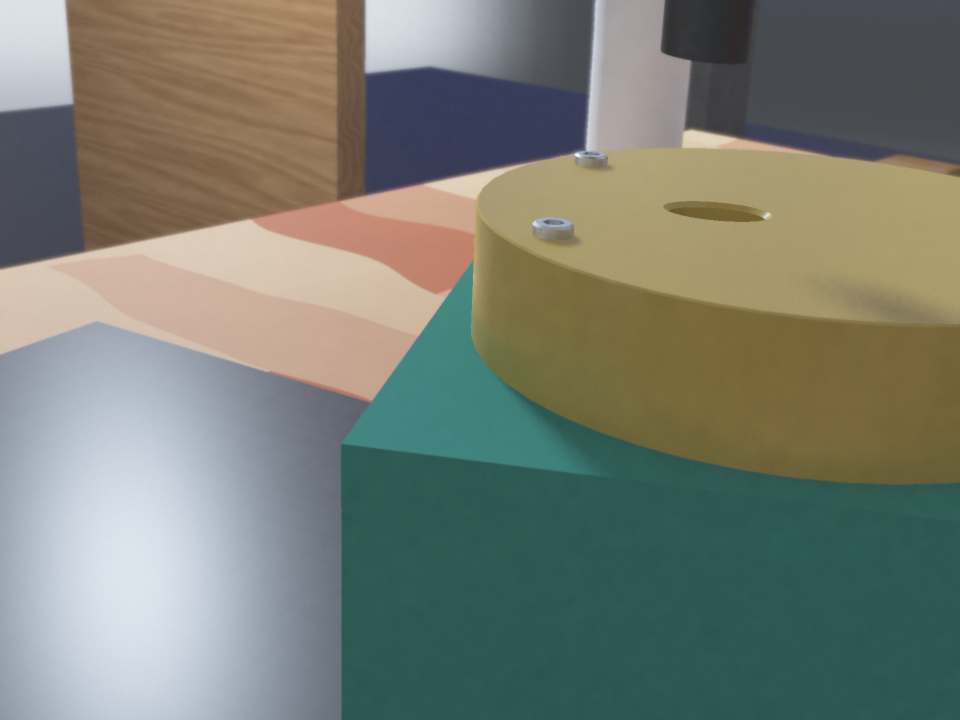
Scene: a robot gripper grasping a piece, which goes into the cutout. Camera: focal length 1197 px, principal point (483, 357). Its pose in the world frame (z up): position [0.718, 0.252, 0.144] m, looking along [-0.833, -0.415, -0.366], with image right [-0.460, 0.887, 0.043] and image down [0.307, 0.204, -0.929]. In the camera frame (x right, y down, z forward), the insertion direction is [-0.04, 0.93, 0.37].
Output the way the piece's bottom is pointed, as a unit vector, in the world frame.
[-0.06, -0.01, -1.00]
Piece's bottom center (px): (704, 55)

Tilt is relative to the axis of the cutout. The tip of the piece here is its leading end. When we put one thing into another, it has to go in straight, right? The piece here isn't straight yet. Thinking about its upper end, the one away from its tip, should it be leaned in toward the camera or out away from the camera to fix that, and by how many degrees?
Out away from the camera, 3 degrees.

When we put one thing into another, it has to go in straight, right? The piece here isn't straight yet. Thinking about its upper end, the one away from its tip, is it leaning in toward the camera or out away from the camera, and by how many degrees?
In toward the camera, 3 degrees.

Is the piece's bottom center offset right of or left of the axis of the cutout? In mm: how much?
Left, 4.8 mm

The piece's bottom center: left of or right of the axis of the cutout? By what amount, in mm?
Left, 4.8 mm

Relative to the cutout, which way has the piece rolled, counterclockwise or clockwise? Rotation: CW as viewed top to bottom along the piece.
Clockwise

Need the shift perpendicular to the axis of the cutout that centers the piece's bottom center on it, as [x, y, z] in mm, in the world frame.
[-1.5, 4.5, 0.0]
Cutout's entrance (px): (717, 211)
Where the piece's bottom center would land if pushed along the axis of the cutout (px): (687, 208)

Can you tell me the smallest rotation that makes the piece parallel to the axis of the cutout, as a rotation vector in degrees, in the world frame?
[1, -3, 0]

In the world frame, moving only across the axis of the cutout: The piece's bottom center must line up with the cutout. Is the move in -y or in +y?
+y
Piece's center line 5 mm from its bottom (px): (707, 22)
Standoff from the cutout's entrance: 24.6 mm
